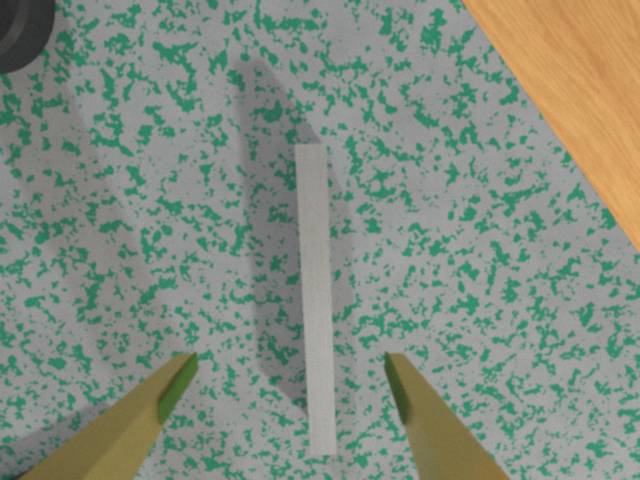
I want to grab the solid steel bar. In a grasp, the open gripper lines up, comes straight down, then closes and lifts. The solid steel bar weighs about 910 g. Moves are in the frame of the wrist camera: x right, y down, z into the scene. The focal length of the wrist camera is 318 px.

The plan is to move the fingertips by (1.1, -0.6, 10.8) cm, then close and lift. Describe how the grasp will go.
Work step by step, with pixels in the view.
Open fingertips: (277, 288) and (367, 288)
Their height above the table: 1.9 cm
Way in: clear.
The fingers overlap it by 1.3 cm from their tips.
Width at the pads: 1.7 cm
Once gripped, the pads press on it head-on.
Weight: about 910 g
Center of mass: (317, 305), 1.3 cm horizontally from the middle of where it's gripped
The pads can hold that.
Answer: It's held firmly, and lifts cleanly.

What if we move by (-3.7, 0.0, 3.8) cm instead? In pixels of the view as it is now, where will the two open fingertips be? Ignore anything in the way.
(147, 327) and (282, 327)

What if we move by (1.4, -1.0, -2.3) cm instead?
(220, 354) and (463, 354)

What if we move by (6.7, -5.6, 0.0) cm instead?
(409, 185) and (596, 184)

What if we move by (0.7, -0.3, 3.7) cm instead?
(246, 320) and (383, 320)
